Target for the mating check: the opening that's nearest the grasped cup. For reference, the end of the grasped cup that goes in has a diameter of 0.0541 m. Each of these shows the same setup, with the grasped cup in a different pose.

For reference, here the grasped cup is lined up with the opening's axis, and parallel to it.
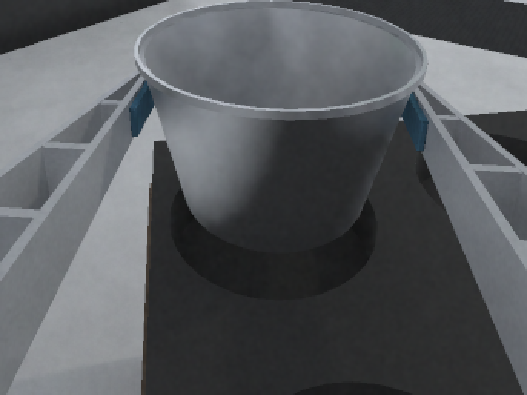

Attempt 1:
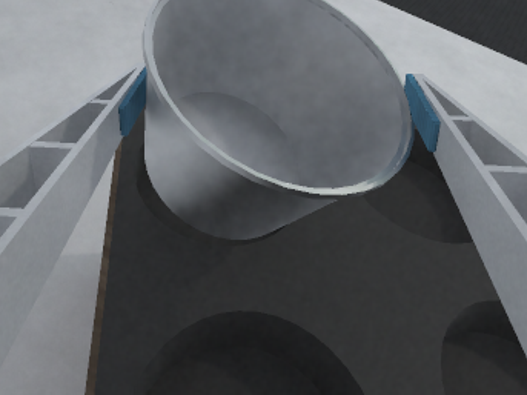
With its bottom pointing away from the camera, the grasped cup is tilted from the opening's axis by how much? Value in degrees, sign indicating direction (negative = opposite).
+9
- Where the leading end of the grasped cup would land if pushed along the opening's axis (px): [214, 205]

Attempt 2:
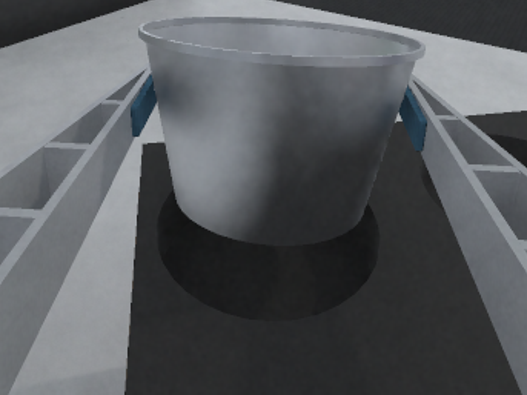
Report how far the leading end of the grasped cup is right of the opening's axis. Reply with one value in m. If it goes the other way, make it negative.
+0.0002
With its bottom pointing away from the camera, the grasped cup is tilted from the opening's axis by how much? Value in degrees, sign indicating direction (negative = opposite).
-14
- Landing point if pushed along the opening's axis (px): [268, 214]

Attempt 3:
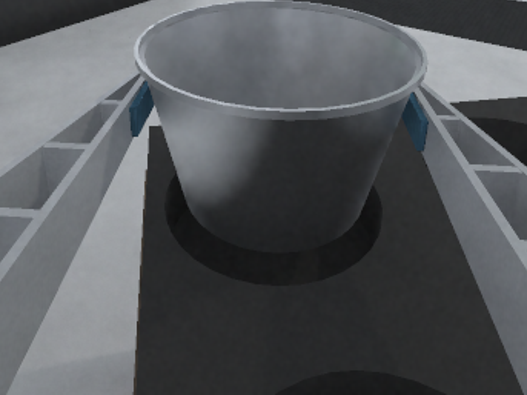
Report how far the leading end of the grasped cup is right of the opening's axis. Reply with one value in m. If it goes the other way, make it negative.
+0.0001
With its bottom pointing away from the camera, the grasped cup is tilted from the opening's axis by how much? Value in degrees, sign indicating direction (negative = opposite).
0
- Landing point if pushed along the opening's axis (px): [273, 186]

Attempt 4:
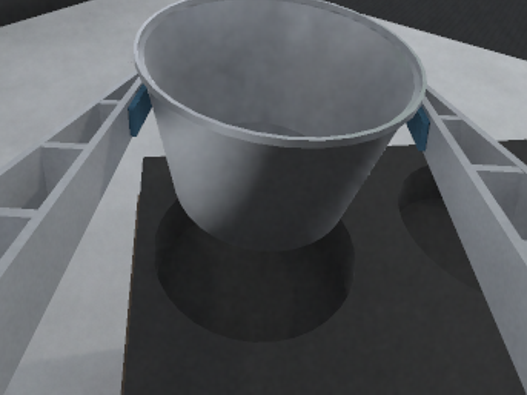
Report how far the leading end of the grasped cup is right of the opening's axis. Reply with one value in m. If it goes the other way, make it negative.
+0.0001
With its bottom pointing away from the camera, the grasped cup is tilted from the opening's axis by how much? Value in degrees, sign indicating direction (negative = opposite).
+3
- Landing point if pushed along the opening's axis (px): [256, 227]

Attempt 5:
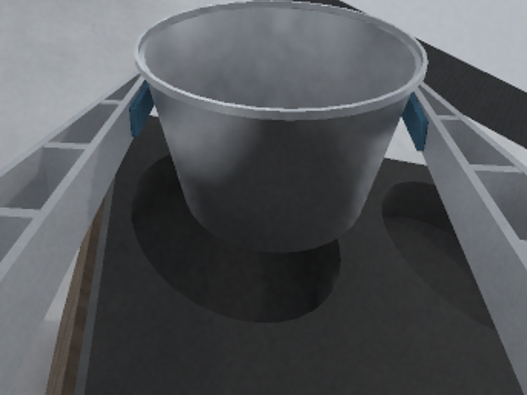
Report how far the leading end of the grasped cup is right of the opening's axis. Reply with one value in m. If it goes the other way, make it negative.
+0.0054
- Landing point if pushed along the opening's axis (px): [263, 207]

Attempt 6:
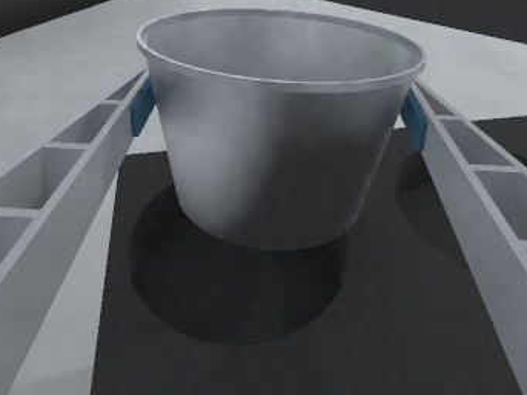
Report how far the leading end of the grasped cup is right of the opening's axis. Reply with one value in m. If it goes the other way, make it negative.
+0.0086
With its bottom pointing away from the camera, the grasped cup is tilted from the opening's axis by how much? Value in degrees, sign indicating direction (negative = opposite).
-10
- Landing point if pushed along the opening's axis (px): [267, 220]

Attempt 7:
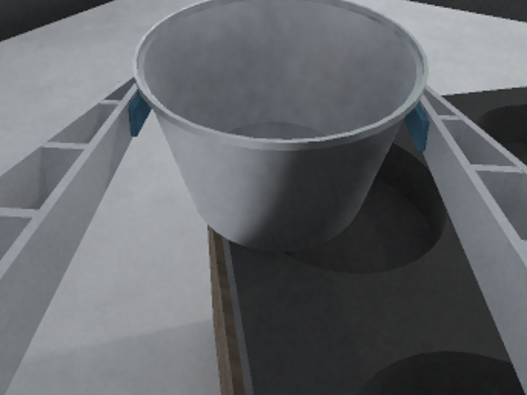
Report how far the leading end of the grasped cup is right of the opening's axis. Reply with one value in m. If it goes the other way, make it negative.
-0.0200
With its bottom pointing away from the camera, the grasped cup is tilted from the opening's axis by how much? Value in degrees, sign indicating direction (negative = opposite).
+4
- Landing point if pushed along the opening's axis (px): [275, 186]
